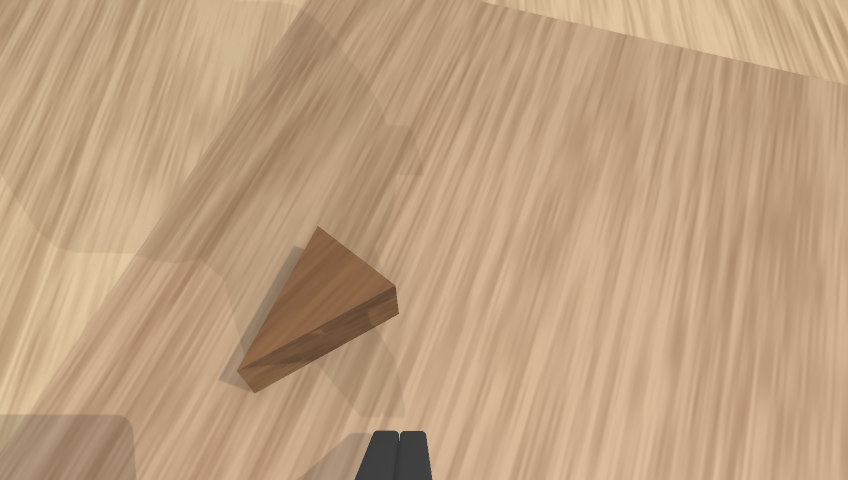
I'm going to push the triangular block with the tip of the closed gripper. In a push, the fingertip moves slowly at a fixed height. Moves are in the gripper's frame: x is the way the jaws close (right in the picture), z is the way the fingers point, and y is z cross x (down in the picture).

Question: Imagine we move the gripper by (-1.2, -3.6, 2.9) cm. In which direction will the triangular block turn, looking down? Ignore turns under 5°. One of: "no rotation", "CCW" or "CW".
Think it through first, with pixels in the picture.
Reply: The push goes from (399, 448) to (367, 289).
In the picture, it goes mostly up.
The center of mass is at (323, 305).
The push's line passes right of the center of mass.
Pushing up, right of the center of mass, turns it counterclockwise.
Answer: CCW
